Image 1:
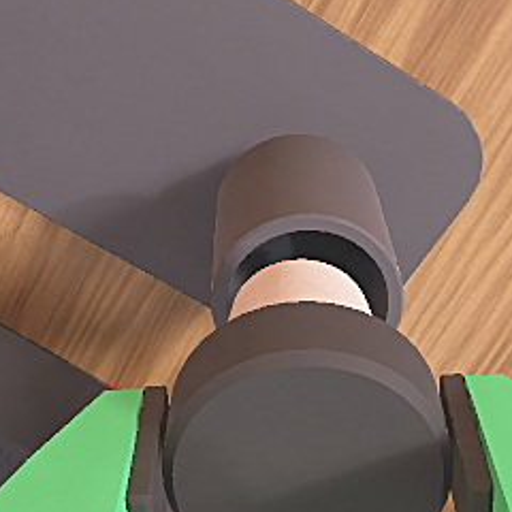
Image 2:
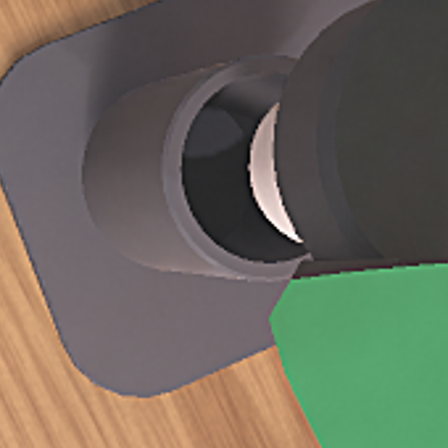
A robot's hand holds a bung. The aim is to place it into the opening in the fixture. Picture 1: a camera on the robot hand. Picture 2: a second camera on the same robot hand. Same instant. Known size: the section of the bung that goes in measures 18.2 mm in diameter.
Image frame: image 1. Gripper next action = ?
Swing the bung's tail end 2° nearer to the camera, pivoting on its leading end. Move the bung 1.0 mm to the right and 1.9 mm further from the camera. Then guide it straight in.

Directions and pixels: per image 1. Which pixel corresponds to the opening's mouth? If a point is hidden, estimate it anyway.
(307, 303)

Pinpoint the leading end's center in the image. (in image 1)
(299, 320)

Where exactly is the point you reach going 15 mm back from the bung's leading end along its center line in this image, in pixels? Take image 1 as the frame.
(303, 404)

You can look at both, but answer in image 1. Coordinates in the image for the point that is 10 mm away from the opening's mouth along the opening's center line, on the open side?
(312, 349)

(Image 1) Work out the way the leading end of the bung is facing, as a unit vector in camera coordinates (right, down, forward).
[0.02, -0.39, 0.92]

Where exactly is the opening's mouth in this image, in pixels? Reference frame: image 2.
(270, 168)

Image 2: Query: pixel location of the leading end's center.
(325, 166)

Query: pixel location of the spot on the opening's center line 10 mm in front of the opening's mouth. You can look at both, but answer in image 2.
(318, 164)

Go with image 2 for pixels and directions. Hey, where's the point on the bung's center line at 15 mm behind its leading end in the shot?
(406, 153)

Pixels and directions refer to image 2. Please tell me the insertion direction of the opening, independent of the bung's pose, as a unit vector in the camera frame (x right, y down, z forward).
[-0.21, -0.04, 0.98]

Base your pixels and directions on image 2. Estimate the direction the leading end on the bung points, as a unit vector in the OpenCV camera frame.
[-0.19, 0.00, 0.98]

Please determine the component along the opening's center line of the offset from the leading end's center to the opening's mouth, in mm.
7.0

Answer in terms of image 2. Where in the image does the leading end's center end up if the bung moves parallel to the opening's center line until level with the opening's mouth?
(291, 168)

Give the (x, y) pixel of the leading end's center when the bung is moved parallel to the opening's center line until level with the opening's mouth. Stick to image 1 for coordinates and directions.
(297, 289)

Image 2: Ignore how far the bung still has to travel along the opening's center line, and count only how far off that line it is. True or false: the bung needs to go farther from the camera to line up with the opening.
False

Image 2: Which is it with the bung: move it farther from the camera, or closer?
Move it closer to the camera, 2.2 mm.

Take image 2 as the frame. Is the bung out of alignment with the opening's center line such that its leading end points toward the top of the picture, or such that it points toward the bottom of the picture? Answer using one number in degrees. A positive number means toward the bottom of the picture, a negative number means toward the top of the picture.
2

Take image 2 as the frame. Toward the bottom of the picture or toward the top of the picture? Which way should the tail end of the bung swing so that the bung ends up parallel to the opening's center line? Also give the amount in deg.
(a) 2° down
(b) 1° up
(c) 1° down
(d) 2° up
a
